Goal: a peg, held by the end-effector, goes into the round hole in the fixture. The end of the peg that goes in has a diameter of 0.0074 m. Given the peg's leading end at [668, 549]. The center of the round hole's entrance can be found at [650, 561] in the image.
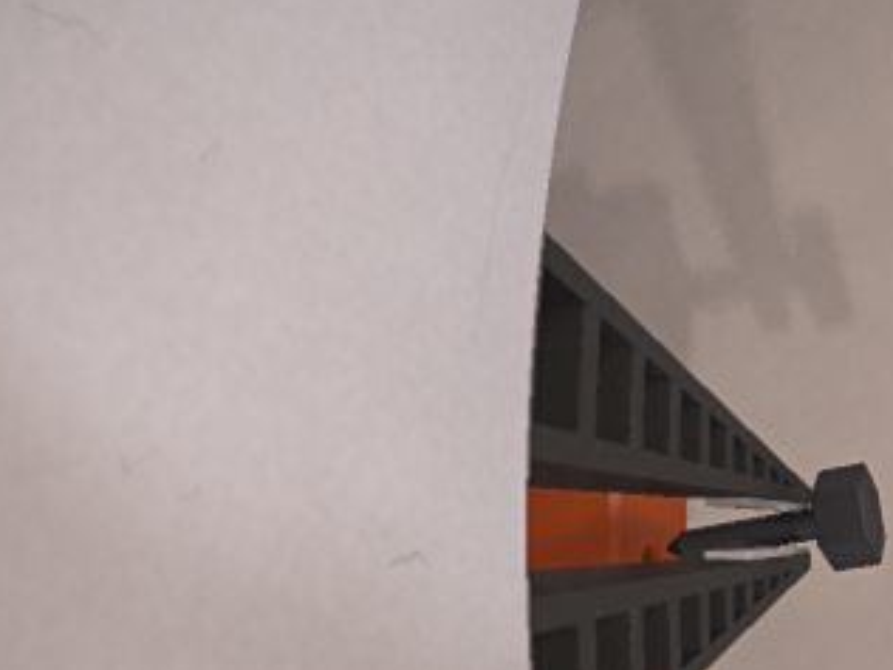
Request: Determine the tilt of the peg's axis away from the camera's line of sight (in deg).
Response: 63
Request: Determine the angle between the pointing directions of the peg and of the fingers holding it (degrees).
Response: 90
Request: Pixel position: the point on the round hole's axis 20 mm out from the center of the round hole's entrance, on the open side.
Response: [725, 562]
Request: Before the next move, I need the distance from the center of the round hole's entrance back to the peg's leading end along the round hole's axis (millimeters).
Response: 4.7
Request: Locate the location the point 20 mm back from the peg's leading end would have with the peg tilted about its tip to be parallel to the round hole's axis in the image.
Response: [745, 550]
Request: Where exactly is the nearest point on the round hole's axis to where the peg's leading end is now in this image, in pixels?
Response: [667, 561]
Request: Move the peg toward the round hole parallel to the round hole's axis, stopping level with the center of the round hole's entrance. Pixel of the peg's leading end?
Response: [652, 548]
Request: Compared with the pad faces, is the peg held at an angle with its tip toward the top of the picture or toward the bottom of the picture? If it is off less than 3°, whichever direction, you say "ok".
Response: down
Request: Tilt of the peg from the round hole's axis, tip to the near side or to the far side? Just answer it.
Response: near side
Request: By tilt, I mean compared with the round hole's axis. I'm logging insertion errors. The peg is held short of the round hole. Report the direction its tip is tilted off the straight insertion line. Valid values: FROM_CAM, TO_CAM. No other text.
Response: TO_CAM
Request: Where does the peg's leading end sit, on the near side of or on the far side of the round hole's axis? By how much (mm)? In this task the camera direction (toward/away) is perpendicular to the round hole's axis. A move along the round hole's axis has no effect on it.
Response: 0.5 mm to the far side
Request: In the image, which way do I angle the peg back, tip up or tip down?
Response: Tip up
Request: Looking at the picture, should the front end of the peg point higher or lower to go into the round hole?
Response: higher
